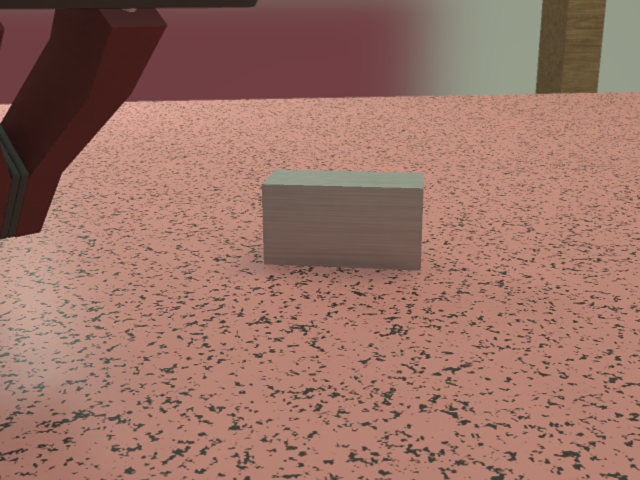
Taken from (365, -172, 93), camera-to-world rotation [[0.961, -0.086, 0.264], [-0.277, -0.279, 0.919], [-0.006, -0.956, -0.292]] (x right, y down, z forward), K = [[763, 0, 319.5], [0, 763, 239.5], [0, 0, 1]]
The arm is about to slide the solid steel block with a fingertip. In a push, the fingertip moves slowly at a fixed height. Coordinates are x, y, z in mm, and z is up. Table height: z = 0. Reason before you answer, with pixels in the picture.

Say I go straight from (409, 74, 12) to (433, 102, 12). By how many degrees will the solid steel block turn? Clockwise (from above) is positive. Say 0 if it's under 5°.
Center of mass: (345, 217)
Path: (243, 254) to (292, 226)
Looking along the push, its line passes 19 mm left of the center of mass.
Pushing on the left turns it clockwise.
Answer: 33
